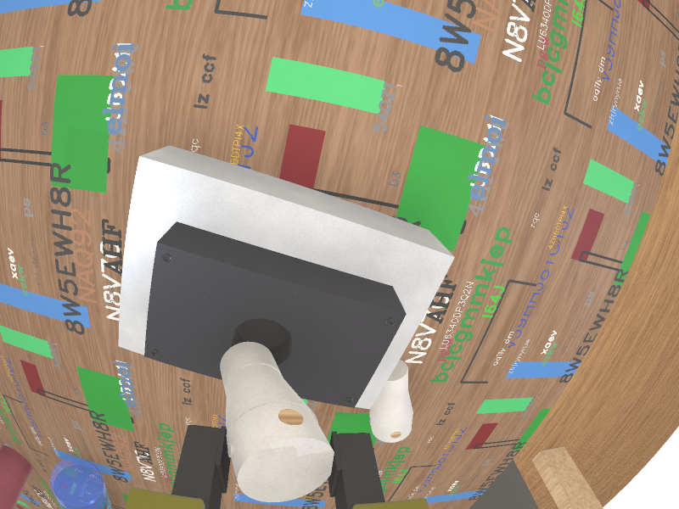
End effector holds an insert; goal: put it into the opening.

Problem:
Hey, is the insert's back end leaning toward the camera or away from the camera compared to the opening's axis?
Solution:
Toward
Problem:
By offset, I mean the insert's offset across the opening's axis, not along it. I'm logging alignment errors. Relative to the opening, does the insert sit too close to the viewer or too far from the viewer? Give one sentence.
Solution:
It sits too far from the viewer.
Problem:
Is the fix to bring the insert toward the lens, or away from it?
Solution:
Toward the lens, 8.3 mm.
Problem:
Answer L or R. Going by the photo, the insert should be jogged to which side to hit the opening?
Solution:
R
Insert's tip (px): [246, 364]
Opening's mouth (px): [261, 344]
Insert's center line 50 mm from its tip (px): [274, 439]
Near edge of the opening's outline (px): [265, 318]
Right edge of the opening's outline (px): [292, 348]
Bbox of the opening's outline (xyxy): [231, 318, 292, 367]
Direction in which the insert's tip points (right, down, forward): [-0.40, -0.28, 0.87]
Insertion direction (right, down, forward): [-0.11, -0.40, 0.91]
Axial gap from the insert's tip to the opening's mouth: 6.0 mm
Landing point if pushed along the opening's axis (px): [248, 355]
